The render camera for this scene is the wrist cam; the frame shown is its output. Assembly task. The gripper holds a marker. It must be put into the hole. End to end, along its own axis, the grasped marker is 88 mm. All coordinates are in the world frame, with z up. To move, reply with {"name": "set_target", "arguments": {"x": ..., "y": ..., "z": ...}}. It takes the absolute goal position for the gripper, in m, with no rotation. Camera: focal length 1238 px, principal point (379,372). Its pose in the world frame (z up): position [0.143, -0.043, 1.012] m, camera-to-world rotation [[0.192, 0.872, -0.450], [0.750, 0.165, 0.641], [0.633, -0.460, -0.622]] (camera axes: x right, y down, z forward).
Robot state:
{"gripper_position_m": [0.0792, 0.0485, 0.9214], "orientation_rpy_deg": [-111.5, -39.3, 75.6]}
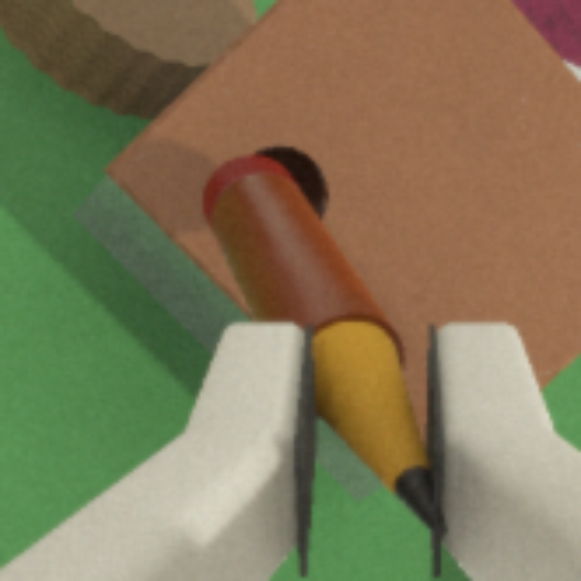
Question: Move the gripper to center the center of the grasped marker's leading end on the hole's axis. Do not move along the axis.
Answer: {"name": "set_target", "arguments": {"x": 0.0798, "y": 0.0523, "z": 0.9243}}
